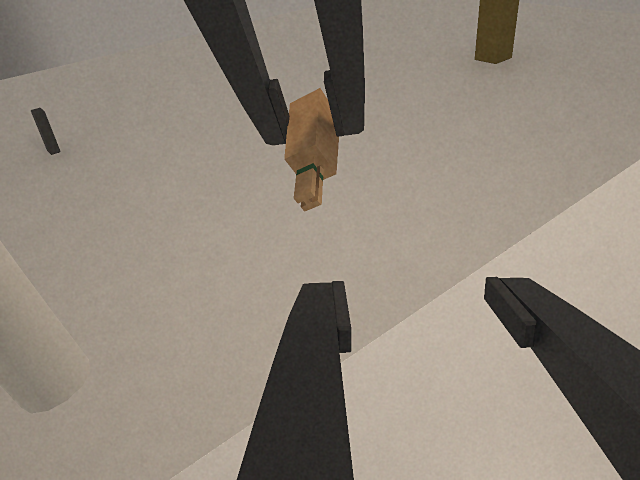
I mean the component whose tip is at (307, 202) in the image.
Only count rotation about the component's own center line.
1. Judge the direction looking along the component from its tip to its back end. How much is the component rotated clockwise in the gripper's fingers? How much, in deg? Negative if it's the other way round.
-19
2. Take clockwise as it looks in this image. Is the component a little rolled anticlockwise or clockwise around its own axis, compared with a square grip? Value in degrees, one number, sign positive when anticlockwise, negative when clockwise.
+19
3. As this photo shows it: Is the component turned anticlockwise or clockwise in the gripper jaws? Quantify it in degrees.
Anticlockwise, 19 degrees
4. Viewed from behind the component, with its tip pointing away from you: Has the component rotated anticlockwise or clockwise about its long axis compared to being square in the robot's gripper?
Clockwise
